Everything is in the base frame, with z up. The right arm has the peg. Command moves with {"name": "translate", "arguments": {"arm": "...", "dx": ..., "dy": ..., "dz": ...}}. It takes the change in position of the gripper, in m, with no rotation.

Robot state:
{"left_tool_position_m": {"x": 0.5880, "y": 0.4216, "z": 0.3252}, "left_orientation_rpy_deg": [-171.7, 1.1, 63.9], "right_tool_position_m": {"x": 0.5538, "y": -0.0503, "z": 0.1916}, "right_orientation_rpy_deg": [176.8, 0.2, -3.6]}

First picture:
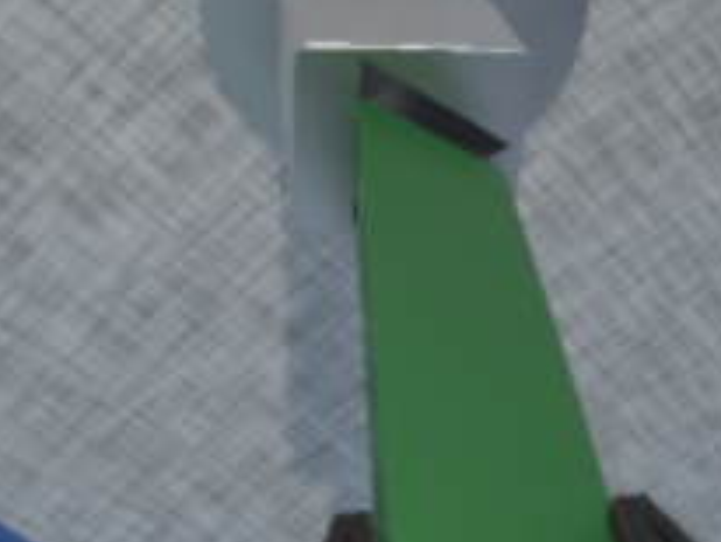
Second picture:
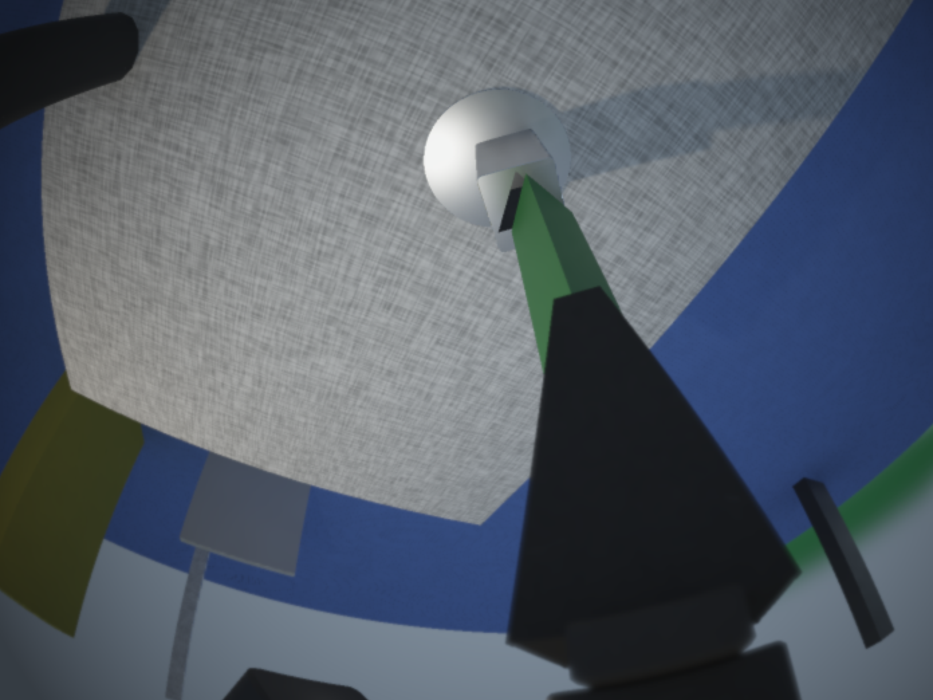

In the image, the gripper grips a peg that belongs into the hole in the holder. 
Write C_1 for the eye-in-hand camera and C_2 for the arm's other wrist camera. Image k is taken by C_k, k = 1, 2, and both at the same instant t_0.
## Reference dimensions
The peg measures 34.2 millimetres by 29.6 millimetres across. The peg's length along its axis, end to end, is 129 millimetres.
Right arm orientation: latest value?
[176.8, 0.2, -3.6]
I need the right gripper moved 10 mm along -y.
{"name": "translate", "arguments": {"arm": "right", "dx": 0.0000, "dy": -0.0100, "dz": 0.0000}}
